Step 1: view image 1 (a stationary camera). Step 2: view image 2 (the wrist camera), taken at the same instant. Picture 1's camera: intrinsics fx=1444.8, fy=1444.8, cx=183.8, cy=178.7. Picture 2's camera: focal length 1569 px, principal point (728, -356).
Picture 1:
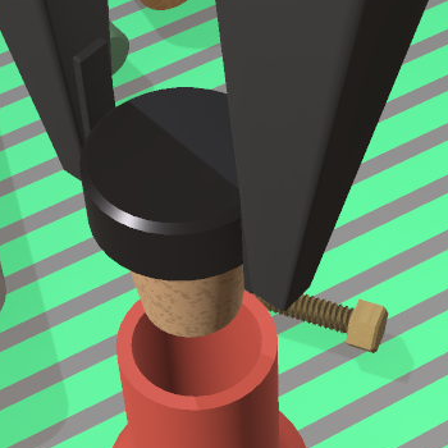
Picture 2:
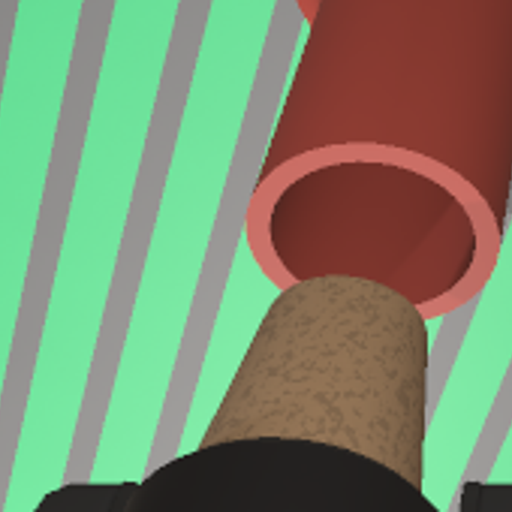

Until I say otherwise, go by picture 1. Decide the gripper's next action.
It's lined up and straight, so guide it straight in.
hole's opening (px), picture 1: (196, 341)
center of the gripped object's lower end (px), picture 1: (192, 296)
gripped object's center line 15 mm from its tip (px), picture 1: (186, 227)
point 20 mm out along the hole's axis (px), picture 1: (189, 254)
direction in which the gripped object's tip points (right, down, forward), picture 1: [0.06, 0.67, 0.74]
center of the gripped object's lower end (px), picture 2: (346, 332)
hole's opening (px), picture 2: (373, 237)
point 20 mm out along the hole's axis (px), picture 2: (323, 431)
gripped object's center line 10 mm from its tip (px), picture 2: (319, 437)
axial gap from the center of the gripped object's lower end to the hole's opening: 10.6 mm
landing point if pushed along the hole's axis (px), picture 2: (371, 236)
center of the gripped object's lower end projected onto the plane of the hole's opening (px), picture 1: (196, 340)
